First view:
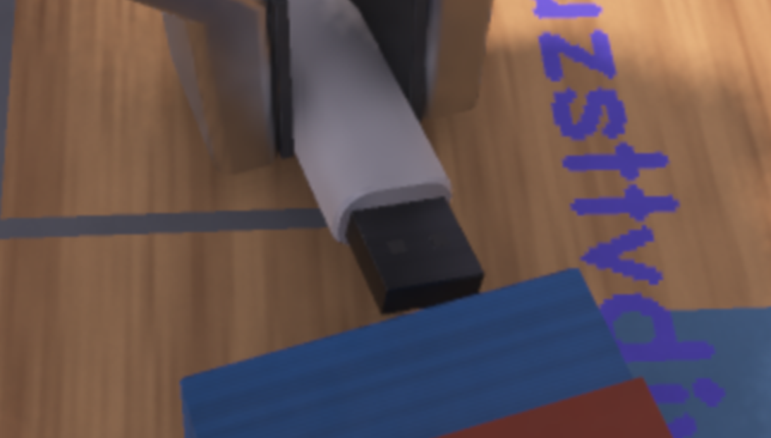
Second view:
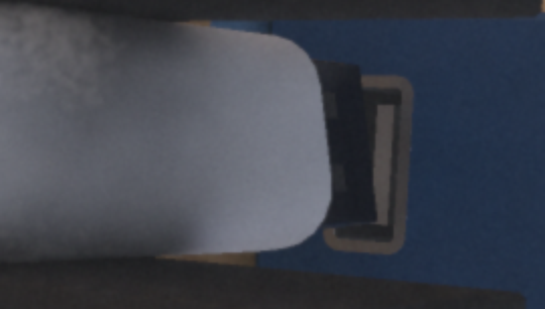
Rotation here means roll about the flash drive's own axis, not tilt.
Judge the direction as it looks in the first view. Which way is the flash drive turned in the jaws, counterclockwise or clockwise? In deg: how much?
10 degrees clockwise
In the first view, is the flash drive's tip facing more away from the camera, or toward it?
Toward
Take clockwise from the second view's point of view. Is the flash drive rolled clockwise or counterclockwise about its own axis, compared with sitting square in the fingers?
Counterclockwise
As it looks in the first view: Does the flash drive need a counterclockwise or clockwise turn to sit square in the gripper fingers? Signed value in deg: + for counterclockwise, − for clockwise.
10
